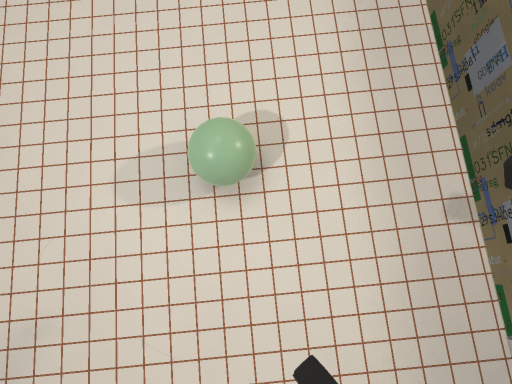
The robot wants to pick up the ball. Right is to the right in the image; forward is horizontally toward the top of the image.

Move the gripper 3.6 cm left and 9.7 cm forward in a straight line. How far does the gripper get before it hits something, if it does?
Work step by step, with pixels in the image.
Path of the gripper's tip: (415, 263) to (311, 37)
Height above the table: 15.9 cm to 15.9 cm
Nothing is in the way.
Answer: All the way
